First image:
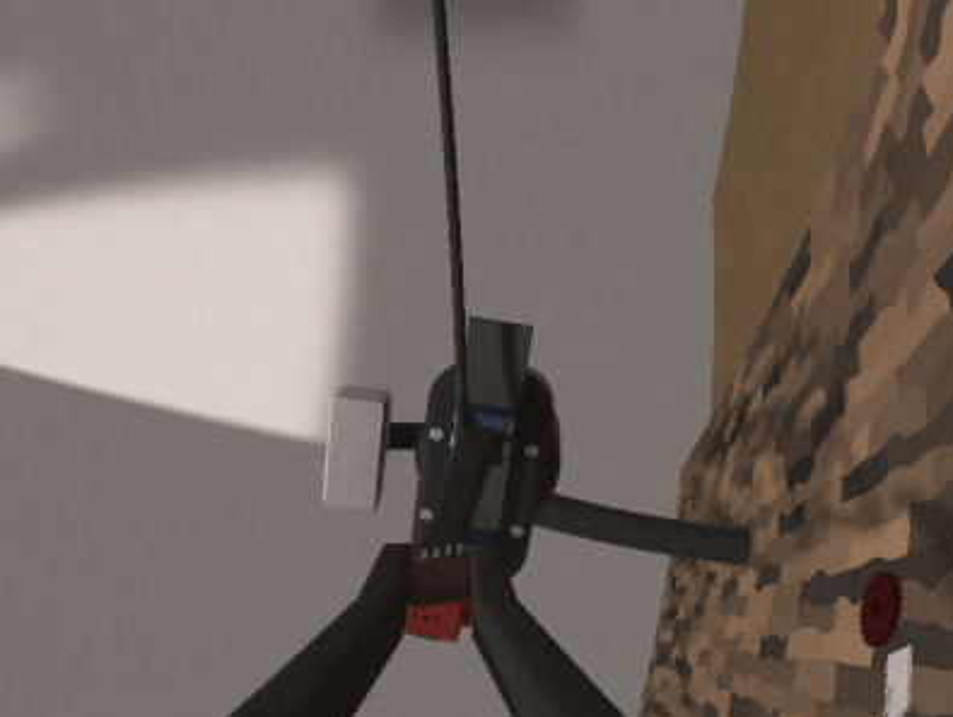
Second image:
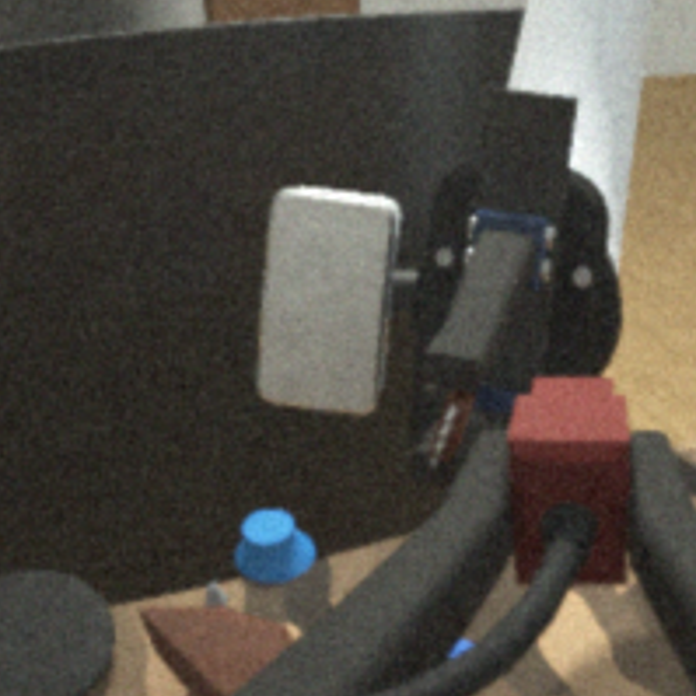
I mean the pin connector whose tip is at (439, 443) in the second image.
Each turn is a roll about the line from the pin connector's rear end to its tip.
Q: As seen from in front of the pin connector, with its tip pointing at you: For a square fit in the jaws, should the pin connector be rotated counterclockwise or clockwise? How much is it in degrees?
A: counterclockwise, 12 degrees
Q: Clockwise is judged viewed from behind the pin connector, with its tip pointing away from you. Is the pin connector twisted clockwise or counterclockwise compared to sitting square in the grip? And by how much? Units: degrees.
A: counterclockwise, 12 degrees
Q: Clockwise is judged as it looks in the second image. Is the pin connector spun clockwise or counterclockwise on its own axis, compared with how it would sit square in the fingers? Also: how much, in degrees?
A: clockwise, 12 degrees
